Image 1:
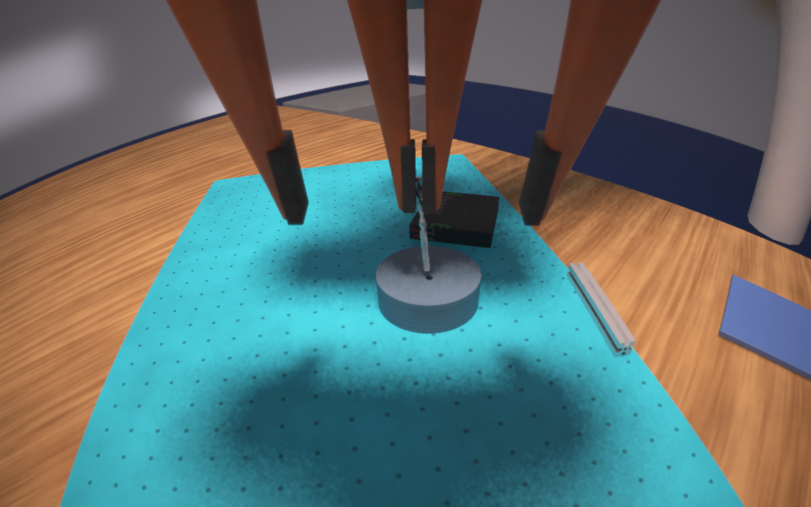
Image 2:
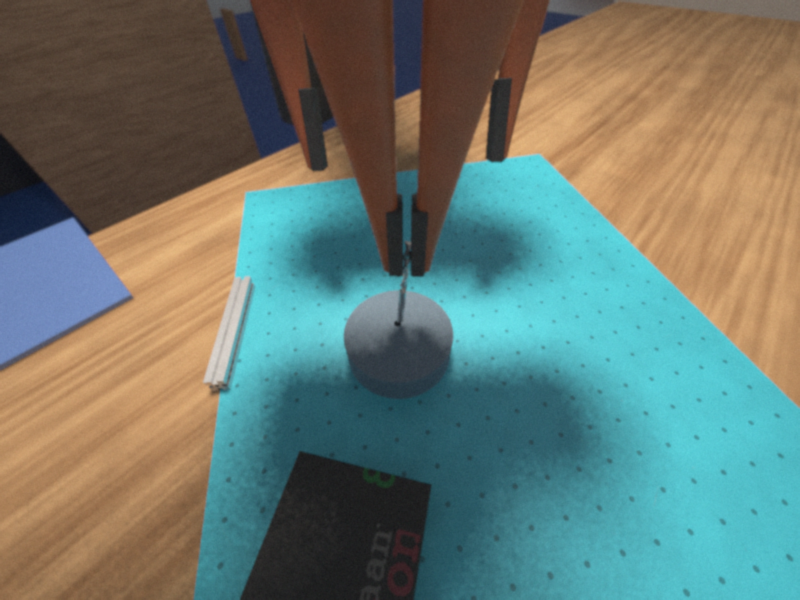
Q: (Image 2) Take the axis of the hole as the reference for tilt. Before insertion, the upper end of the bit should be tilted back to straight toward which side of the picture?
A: Left
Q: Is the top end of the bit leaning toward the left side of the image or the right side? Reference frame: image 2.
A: Right side
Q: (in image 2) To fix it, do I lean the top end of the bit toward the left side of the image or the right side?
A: Left side
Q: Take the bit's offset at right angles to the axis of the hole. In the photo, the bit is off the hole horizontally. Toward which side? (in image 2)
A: The right side
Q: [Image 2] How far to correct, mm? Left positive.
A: 1.3 mm
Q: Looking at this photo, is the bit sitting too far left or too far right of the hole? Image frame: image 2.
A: It's sitting too far right.
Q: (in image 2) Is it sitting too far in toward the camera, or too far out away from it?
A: Too far in toward the camera
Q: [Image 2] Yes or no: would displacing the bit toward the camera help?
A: No
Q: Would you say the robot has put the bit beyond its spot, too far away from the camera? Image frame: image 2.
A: No
